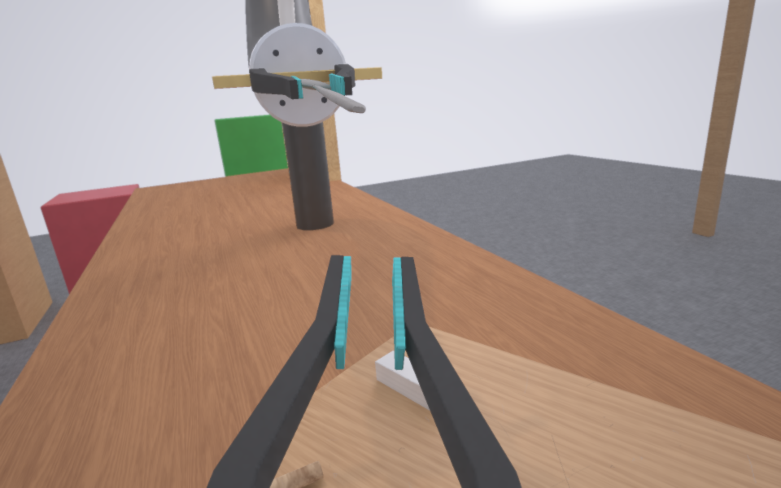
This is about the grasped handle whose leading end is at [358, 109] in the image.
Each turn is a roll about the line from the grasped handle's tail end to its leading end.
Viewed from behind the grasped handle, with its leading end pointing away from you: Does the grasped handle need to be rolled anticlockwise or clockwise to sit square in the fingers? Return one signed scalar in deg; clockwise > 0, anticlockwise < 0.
+12

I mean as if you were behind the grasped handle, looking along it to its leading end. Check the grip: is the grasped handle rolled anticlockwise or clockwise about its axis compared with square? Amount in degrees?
Anticlockwise, 12°

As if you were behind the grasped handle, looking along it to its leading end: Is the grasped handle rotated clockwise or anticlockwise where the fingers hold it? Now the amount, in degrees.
Anticlockwise, 12°

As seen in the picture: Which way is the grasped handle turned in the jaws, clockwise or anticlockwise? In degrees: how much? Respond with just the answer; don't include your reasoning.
Clockwise, 12°
